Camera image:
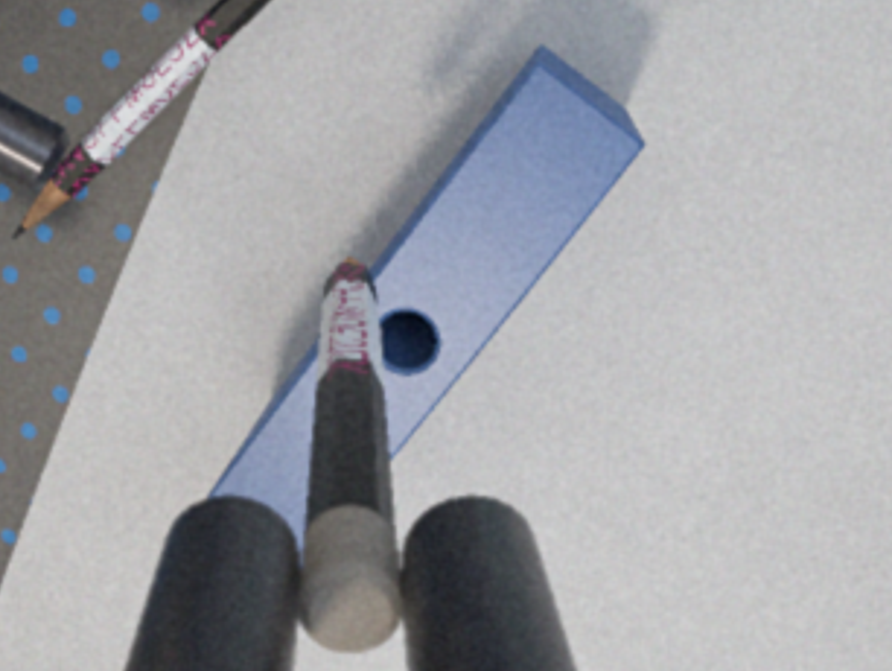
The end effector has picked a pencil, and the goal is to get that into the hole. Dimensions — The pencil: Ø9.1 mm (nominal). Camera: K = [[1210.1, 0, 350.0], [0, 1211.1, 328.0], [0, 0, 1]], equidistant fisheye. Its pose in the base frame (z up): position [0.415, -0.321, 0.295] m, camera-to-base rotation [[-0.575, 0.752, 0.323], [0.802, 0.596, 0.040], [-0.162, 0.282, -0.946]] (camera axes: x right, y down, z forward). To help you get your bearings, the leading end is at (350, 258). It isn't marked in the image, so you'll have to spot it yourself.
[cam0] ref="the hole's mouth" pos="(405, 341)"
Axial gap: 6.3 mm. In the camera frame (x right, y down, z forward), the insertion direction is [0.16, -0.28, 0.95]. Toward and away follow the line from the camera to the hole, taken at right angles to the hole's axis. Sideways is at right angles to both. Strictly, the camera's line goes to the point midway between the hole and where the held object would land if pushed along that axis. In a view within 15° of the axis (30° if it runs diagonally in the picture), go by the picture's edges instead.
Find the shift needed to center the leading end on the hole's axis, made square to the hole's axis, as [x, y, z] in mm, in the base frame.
[8.9, 18.9, 0.0]

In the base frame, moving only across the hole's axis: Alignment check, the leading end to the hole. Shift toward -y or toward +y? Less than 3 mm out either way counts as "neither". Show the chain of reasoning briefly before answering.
Move to the right ≈ 17.3 mm, along [-0.15, 0.99, 0.00]
Move further from the camera ≈ 11.7 mm, along [0.99, 0.15, 0.00]
y: 17.3 × 0.99 + 11.7 × 0.15 = 18.9 mm
=> +y

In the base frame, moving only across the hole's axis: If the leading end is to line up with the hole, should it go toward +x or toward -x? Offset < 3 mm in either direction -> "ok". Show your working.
Move to the right ≈ 17.3 mm, along [-0.15, 0.99, 0.00]
Move further from the camera ≈ 11.7 mm, along [0.99, 0.15, 0.00]
x: 17.3 × -0.15 + 11.7 × 0.99 = 9.0 mm
=> +x

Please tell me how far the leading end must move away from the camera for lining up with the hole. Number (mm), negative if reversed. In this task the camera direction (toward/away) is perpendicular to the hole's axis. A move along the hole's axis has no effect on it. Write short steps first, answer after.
Leading end at (350, 258), hole at (405, 341)
Gap along the axis ≈ 6.3 mm
Pushed straight in, it lands at (355, 250)
Its miss has a component of 56.4 px nearer to the camera
Scale that way ≈ 4.82 px/mm
Offset = 56.4 / 4.82 = 11.7 mm
=> 11.7

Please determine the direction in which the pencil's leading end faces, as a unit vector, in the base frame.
[0.10, -0.13, -0.99]

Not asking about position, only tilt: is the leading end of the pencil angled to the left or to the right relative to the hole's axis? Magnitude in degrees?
8 degrees left

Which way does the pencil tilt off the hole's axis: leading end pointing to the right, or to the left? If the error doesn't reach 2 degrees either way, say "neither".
left

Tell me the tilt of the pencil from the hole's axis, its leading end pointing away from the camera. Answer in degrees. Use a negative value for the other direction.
5

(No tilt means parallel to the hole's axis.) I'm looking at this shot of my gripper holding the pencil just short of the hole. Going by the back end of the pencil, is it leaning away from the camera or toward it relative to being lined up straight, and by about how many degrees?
Toward the camera, 5°
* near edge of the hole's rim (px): (419, 316)
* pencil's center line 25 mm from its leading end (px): (350, 290)
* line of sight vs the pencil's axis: 13 degrees
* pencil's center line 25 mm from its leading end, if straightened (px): (326, 290)
